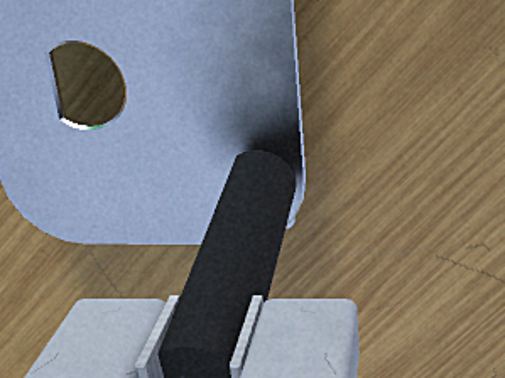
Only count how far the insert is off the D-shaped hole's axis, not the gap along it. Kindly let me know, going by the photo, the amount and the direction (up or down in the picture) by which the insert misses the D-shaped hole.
Down, 18 mm

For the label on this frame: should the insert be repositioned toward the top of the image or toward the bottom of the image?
Top

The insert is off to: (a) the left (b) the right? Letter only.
b

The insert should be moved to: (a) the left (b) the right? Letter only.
a

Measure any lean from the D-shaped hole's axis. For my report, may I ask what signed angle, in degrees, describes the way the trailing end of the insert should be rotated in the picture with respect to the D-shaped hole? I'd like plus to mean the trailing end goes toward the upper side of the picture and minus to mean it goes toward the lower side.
+9°

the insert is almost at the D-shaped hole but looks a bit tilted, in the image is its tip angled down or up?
its tip is angled up.

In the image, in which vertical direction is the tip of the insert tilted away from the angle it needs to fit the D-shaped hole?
Up
